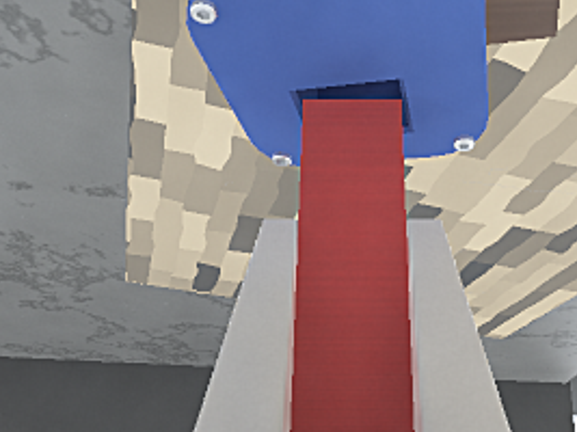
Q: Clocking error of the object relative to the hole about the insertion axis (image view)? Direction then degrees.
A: CW 12 deg

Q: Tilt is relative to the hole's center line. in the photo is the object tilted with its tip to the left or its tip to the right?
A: left

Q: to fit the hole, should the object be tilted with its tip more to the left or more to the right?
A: right
